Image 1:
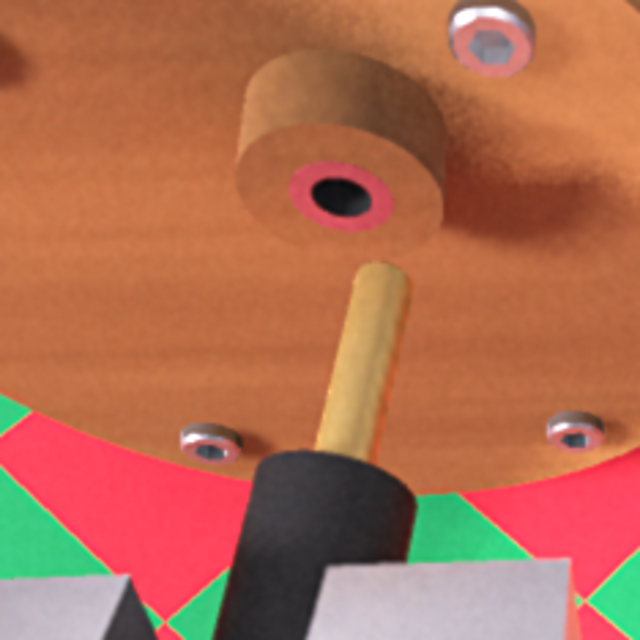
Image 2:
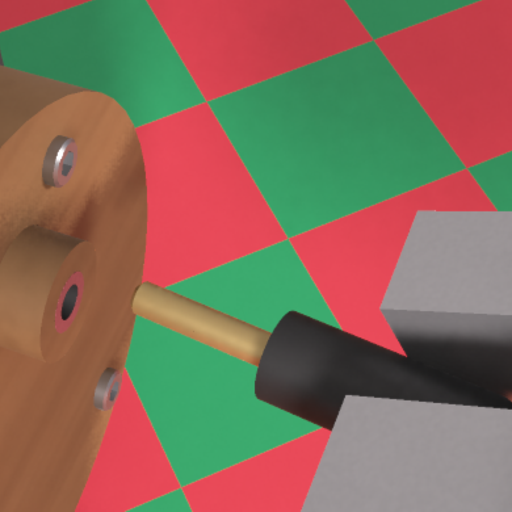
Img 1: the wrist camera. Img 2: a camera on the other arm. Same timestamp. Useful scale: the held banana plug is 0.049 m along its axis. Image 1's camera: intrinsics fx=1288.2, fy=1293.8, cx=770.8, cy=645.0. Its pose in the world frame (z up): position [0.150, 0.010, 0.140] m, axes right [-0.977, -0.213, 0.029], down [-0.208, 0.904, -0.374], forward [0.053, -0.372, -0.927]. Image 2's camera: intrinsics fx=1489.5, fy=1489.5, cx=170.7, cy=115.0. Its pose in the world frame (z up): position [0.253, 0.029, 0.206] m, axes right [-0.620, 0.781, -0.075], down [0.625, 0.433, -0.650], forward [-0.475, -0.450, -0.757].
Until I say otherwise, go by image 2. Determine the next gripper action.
Tilt the held banana plug's tail end 5° up in the image and 5° farther from the camera, pivoting on its tip. Shift the held banana plug 3.0 mm down in the image and 2.0 mm closer to the camera. Then push it straight in.
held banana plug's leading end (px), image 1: (387, 274)
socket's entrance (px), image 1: (341, 197)
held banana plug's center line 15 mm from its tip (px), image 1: (346, 453)
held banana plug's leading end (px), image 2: (136, 295)
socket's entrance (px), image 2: (69, 302)
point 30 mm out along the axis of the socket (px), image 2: (317, 382)
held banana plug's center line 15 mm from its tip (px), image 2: (252, 344)
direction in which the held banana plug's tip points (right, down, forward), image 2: [-0.86, -0.31, 0.40]
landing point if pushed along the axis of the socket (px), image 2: (82, 278)
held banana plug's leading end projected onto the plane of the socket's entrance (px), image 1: (392, 198)
